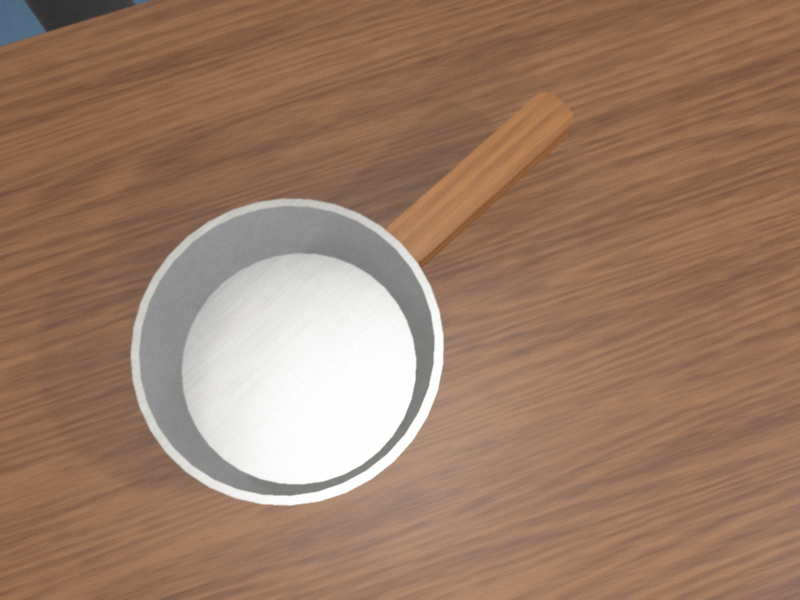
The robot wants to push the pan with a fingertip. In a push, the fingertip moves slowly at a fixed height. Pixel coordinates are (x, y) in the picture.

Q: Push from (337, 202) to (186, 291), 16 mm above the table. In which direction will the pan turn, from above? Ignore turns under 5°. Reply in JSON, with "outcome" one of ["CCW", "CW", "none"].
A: {"outcome": "CCW"}
